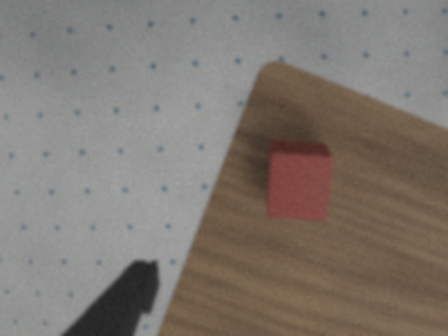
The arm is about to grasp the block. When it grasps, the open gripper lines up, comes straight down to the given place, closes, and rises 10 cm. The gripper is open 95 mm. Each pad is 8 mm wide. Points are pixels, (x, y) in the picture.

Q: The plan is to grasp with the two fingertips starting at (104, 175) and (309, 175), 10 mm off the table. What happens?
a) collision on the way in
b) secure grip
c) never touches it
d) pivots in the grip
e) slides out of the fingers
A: a
